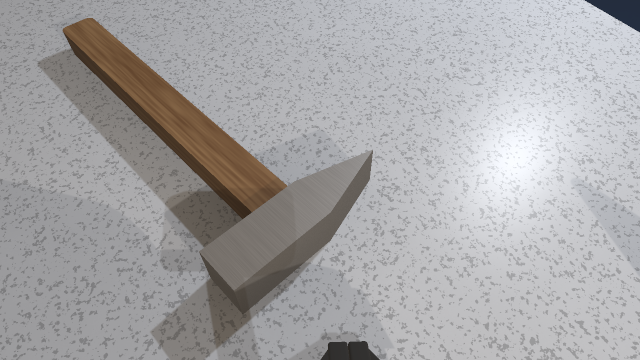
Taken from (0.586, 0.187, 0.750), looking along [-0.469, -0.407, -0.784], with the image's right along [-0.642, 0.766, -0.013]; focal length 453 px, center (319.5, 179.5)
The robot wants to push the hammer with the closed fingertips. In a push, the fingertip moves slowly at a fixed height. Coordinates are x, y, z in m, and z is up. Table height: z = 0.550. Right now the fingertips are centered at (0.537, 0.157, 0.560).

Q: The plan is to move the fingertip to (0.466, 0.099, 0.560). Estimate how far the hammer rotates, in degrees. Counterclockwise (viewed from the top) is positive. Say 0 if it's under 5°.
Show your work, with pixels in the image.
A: The push goes from (347, 359) to (343, 182).
In the image, it goes mostly up.
The center of mass is at (268, 211).
The push's line passes right of the center of mass.
Pushing up, right of the center of mass, turns it counterclockwise.
Answer: 21

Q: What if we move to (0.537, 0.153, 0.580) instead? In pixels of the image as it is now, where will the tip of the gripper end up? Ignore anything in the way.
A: (341, 336)

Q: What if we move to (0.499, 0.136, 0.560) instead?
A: (361, 265)

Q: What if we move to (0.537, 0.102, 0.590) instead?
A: (243, 246)
